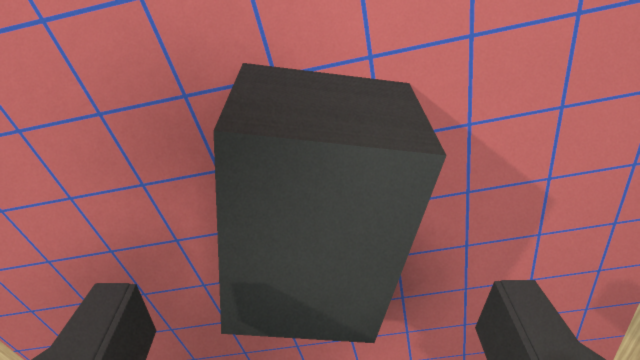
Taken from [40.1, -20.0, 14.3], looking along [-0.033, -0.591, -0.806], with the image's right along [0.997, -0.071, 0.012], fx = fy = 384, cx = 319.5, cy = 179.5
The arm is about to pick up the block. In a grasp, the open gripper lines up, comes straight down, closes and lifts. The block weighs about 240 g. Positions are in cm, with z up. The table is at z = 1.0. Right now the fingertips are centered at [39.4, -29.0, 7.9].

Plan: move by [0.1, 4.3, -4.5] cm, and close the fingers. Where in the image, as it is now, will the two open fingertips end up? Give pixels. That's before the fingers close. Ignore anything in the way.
[154, 92] and [457, 91]

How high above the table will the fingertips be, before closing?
2.4 cm

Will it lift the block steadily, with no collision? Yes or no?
Yes

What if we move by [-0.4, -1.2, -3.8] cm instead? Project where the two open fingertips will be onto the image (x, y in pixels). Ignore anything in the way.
[183, 239] and [430, 237]

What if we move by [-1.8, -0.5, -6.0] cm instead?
[159, 190] and [385, 189]

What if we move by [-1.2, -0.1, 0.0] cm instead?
[105, 311] and [438, 308]

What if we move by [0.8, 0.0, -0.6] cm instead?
[183, 287] and [503, 284]
